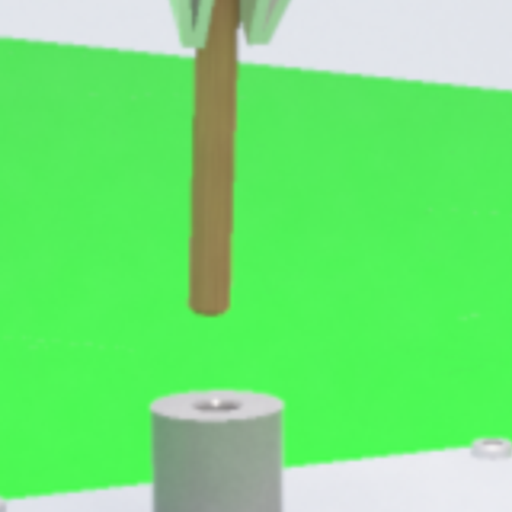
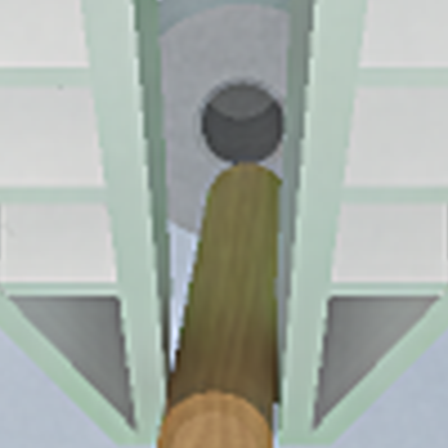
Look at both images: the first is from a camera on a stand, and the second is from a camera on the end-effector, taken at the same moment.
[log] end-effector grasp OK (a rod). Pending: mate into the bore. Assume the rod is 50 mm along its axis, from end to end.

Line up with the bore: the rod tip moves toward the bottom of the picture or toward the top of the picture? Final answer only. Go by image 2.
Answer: Up

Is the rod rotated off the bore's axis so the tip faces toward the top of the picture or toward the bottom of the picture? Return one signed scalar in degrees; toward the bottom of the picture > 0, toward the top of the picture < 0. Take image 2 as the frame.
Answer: 0

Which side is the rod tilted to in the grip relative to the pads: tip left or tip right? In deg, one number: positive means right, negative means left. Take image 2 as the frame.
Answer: 2

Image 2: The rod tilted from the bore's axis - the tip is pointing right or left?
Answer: Right

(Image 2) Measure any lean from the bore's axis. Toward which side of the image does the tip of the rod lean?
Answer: Right
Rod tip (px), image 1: (208, 313)
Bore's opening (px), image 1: (216, 405)
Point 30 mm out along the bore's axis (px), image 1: (214, 165)
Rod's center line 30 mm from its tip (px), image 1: (215, 70)
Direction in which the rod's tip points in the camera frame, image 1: [-0.01, 0.95, 0.31]
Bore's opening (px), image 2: (243, 126)
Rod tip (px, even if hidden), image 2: (248, 201)
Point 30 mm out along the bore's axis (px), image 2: (246, 234)
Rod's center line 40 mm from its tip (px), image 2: (223, 388)
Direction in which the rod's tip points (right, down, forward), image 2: [0.04, -0.33, 0.94]
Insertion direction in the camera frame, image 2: [0.00, -0.33, 0.94]
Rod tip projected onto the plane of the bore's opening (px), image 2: (246, 163)
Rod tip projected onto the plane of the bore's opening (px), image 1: (209, 401)

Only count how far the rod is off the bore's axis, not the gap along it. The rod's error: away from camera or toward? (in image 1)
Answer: Away from the camera.

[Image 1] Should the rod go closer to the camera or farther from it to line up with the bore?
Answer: Closer
